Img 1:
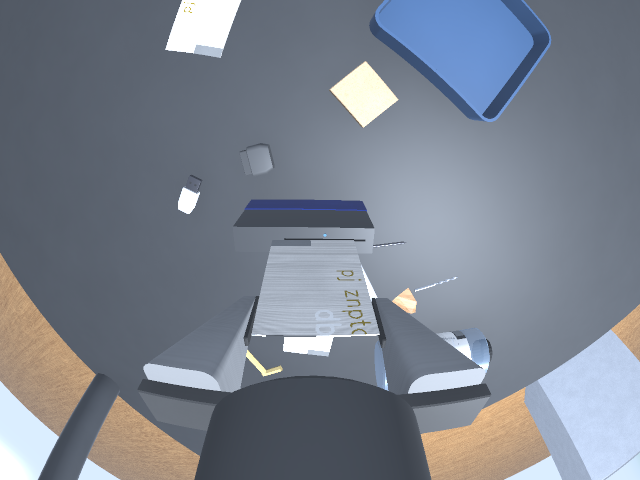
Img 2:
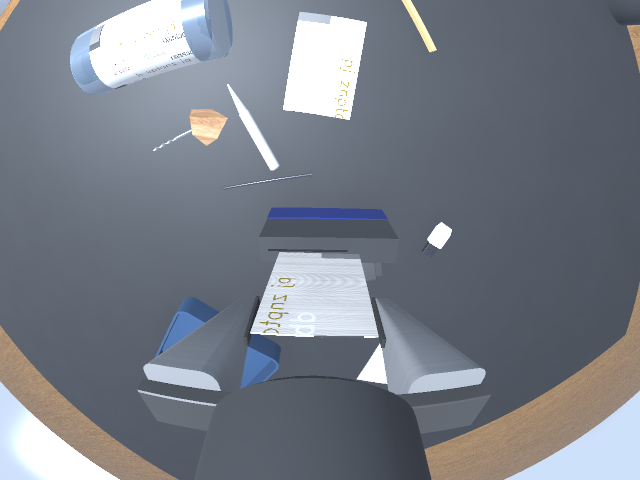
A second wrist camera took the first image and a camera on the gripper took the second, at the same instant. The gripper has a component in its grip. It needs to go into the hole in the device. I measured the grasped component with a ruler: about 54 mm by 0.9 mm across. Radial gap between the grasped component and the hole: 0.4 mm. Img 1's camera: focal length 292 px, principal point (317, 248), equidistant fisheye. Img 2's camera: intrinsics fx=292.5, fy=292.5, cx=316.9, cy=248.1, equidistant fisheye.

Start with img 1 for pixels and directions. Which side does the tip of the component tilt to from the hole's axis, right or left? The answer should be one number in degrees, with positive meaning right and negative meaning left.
-2

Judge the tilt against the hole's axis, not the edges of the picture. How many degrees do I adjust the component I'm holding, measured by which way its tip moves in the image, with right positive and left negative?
2°

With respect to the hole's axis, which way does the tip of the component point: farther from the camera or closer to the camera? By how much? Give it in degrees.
3° closer

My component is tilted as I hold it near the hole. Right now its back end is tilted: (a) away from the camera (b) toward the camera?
a

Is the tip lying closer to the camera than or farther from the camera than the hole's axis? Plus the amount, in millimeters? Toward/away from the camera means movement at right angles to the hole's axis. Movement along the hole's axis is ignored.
1 mm closer

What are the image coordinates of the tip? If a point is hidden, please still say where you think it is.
(313, 240)

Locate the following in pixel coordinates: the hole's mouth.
(324, 239)

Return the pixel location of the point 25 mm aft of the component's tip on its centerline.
(313, 260)

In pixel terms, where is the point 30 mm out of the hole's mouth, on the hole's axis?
(326, 261)

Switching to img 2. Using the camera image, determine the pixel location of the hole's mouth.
(307, 250)

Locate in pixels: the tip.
(319, 253)

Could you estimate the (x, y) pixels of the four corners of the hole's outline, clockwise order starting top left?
(268, 248), (346, 250), (346, 252), (269, 251)

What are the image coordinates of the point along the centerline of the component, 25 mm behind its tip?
(318, 270)

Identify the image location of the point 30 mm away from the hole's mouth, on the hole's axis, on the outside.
(306, 273)

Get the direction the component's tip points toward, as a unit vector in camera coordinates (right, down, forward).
[0.03, -0.38, 0.92]

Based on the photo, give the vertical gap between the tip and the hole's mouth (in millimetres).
3

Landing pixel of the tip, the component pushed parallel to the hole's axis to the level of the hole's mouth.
(319, 251)

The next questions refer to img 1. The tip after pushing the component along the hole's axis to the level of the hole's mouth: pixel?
(313, 238)

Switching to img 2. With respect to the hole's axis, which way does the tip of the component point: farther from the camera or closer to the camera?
Farther

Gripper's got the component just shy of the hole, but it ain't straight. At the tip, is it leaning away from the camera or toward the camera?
Away
